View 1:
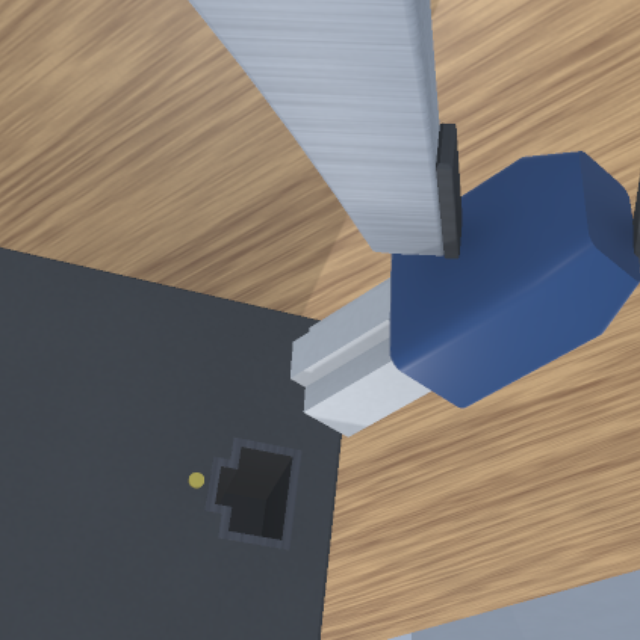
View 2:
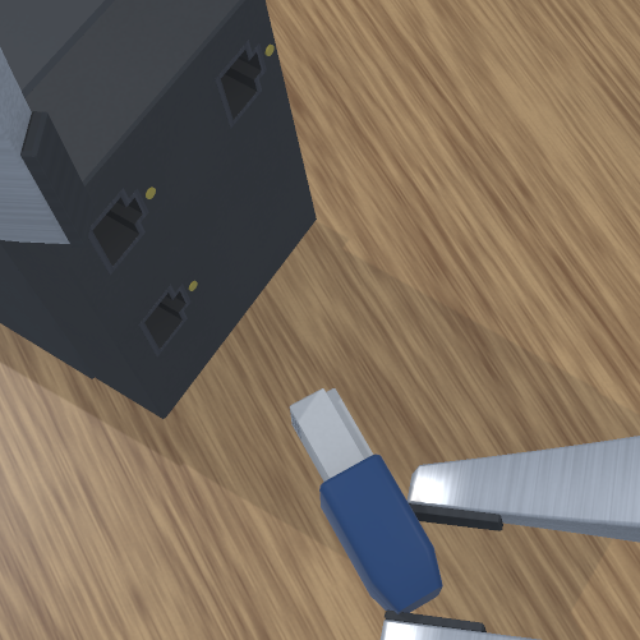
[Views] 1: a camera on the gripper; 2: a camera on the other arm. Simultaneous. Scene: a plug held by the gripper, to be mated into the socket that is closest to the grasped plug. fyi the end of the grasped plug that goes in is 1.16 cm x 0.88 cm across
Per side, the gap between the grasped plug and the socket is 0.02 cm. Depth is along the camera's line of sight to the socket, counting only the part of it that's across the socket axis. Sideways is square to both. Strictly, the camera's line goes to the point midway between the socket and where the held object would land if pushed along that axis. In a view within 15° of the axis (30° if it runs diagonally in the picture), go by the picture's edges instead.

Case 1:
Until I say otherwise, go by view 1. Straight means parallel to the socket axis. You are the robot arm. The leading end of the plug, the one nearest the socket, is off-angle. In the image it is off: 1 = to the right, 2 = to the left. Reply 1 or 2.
2
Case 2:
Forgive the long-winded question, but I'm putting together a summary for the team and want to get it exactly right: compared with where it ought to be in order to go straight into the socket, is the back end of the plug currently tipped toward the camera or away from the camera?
Away
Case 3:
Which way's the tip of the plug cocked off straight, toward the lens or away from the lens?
Toward
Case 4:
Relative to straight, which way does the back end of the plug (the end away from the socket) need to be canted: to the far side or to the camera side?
Camera side
